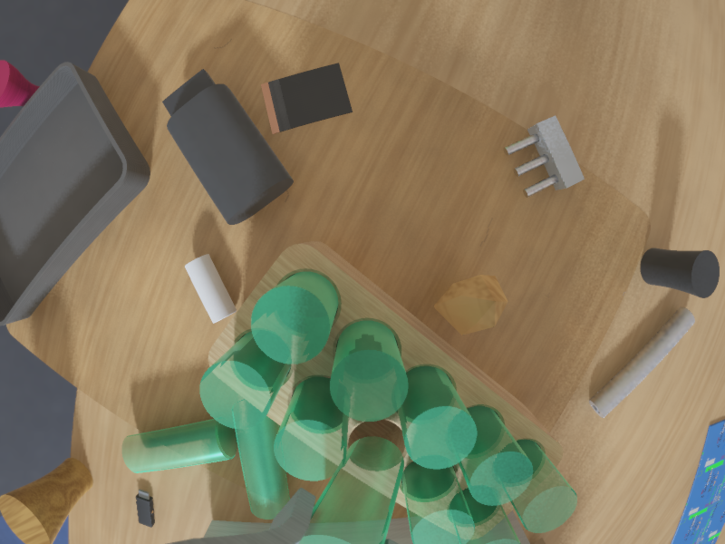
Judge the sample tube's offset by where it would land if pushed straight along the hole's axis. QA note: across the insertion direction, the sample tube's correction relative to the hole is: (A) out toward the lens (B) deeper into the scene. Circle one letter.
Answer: A
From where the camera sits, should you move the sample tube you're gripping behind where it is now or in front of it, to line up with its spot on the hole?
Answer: In front
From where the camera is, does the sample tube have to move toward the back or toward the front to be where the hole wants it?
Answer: front
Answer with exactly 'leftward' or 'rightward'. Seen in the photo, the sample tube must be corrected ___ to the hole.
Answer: rightward
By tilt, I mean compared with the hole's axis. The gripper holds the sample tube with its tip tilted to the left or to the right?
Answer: The tip is tilted to the right.
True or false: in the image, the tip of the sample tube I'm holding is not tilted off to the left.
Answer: True
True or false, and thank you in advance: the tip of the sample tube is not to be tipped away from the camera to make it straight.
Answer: True
